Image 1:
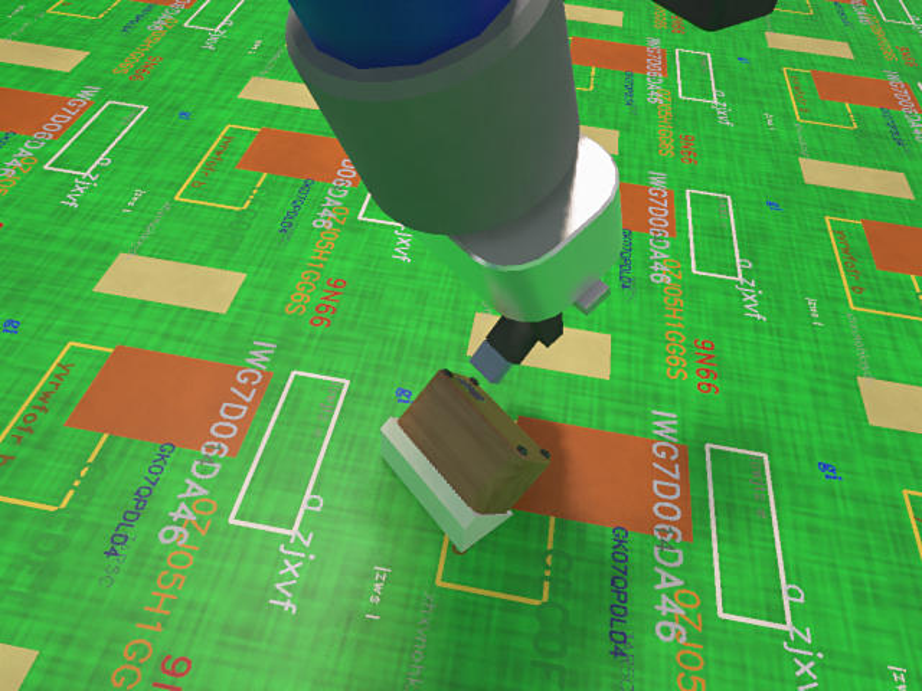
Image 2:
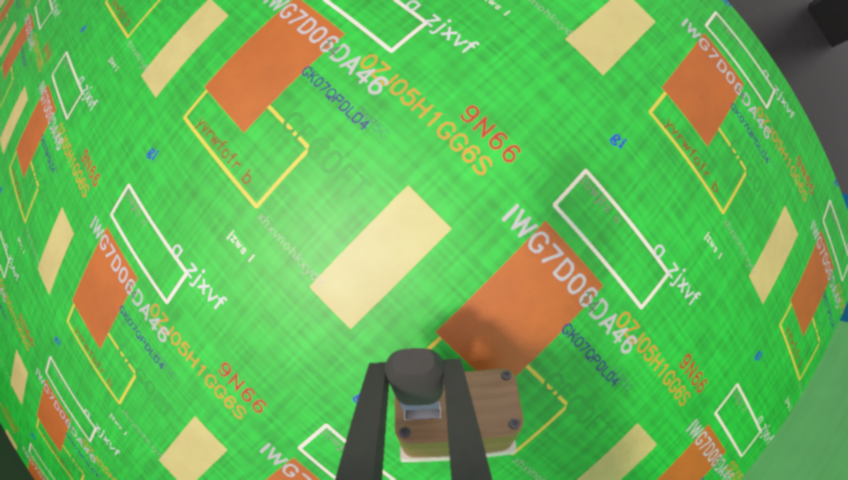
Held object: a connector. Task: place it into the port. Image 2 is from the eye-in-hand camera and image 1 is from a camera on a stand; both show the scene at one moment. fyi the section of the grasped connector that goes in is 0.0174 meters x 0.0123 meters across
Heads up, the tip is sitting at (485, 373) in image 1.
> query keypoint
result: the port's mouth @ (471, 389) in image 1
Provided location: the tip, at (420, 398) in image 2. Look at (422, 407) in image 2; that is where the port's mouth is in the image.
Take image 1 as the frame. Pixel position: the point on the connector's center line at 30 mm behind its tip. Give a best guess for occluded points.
(521, 326)

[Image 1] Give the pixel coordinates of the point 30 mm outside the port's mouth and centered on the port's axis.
(509, 344)

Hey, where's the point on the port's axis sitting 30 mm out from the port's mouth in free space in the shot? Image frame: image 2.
(418, 383)

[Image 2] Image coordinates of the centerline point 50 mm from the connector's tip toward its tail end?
(413, 361)

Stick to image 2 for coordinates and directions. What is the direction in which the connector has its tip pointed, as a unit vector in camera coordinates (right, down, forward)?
[0.04, 0.65, 0.76]

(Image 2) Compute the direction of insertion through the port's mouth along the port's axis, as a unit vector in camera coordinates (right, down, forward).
[0.05, 0.74, 0.68]

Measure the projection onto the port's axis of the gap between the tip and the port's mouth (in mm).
11.2 mm

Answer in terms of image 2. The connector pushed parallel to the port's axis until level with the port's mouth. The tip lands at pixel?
(421, 406)

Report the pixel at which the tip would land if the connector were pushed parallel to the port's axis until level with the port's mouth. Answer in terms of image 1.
(471, 389)

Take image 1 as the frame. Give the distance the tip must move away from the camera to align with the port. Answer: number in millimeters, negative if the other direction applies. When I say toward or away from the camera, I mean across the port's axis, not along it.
-0.8

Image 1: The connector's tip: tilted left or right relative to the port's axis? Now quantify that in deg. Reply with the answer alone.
Right, 2.4°

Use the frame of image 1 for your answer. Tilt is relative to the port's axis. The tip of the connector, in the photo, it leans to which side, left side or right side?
right

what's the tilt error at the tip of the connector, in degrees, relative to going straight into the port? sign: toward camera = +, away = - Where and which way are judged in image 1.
-6.3°

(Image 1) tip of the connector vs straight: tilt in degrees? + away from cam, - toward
+6.3°

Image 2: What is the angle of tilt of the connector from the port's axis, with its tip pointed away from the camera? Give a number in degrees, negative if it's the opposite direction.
6.8

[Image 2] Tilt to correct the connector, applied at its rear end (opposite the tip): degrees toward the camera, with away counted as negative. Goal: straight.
-6.8°
